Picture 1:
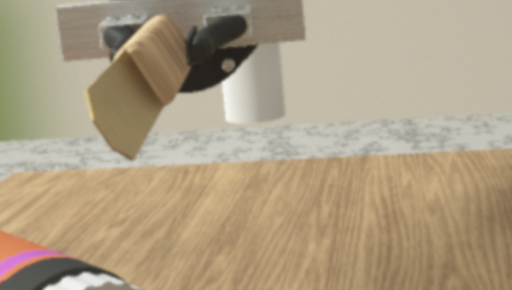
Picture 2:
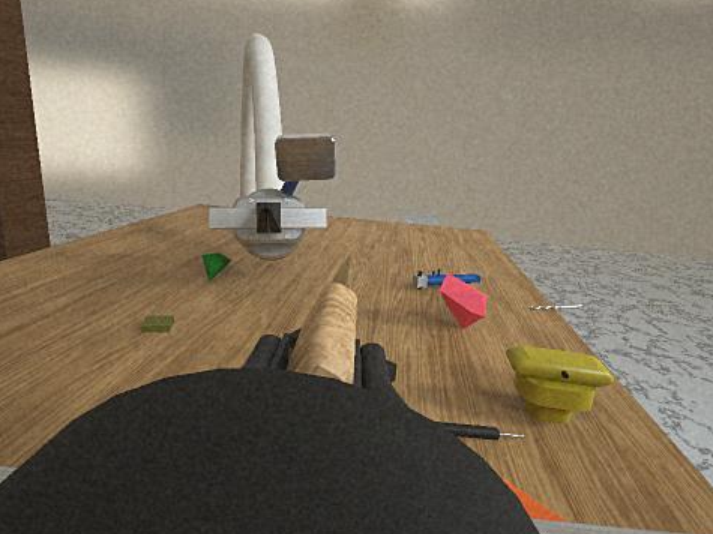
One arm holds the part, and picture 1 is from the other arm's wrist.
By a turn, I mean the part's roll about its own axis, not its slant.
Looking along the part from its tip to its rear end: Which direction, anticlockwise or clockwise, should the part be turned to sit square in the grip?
clockwise
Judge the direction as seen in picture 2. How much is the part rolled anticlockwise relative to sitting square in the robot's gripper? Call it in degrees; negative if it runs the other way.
-27
